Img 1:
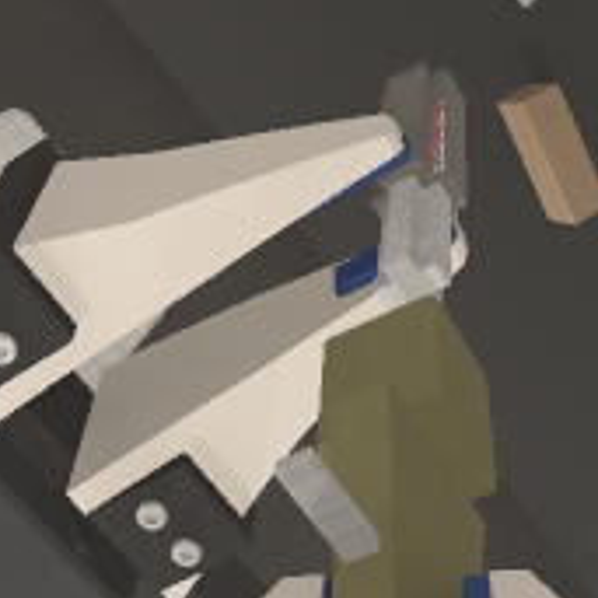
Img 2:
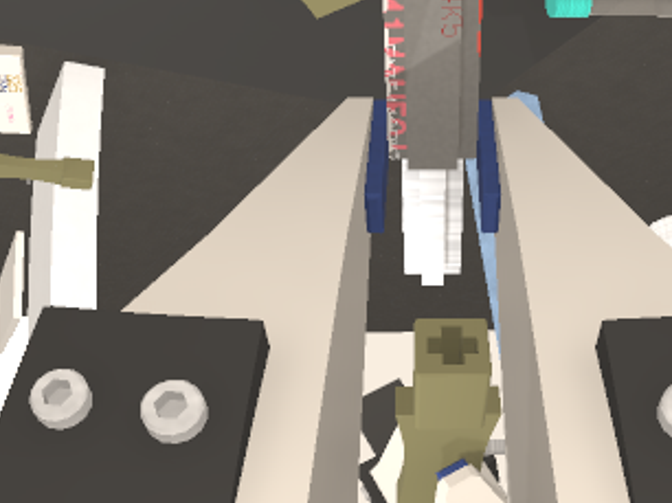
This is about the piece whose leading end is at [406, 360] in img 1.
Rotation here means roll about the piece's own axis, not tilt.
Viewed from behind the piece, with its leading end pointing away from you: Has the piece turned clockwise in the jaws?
no
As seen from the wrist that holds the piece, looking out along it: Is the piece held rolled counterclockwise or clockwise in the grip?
counterclockwise
